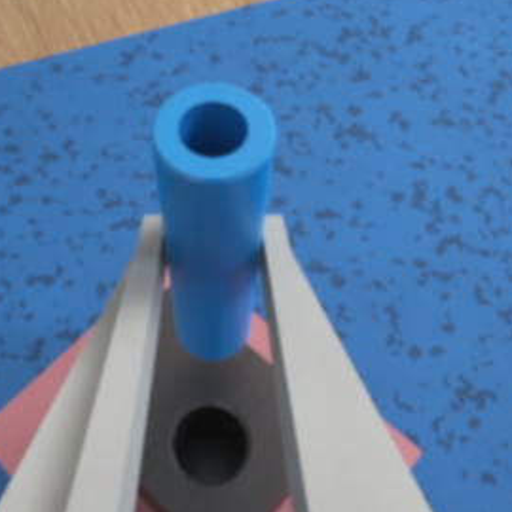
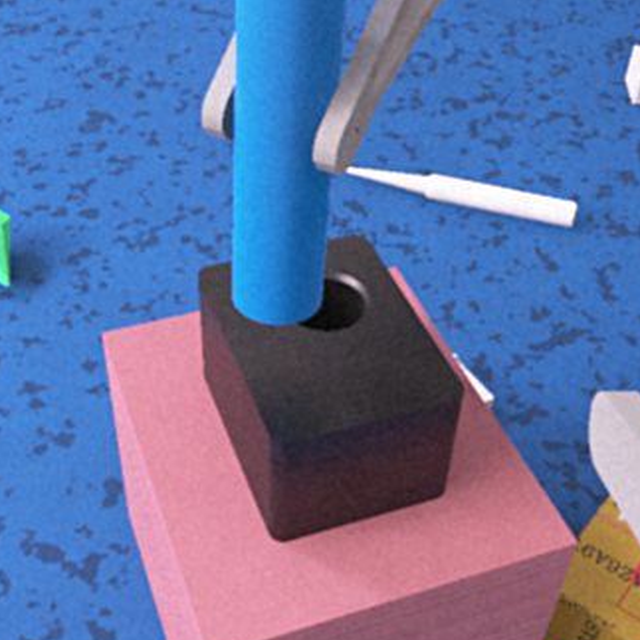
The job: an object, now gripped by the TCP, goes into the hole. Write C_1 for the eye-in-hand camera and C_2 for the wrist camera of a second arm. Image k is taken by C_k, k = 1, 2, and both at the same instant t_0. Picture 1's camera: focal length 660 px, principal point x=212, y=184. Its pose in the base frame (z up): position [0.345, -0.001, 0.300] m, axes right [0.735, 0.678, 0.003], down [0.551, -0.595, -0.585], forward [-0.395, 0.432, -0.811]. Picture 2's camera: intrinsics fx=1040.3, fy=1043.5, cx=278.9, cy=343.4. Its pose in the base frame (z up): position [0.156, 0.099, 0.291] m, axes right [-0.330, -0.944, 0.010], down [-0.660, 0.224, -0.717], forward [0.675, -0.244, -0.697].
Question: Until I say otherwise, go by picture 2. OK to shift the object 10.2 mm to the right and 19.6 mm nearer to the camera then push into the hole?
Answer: Not yet. That move goes the wrong way. Swing the object's rear end 3° nearer to the camera, pivoting on its bottom. Move the object 10.2 mm to the right and 19.6 mm further from the camera. Then slide it straight in.
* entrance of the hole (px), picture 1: x=209, y=441
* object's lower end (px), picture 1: x=212, y=324
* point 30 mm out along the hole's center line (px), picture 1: x=209, y=402
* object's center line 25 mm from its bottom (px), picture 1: x=212, y=280
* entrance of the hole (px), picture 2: x=325, y=300
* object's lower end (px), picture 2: x=277, y=295
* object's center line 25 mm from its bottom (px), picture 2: x=282, y=188
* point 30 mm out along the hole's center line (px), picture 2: x=331, y=190
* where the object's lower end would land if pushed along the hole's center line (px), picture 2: x=276, y=361
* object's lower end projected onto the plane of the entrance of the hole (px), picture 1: x=212, y=353
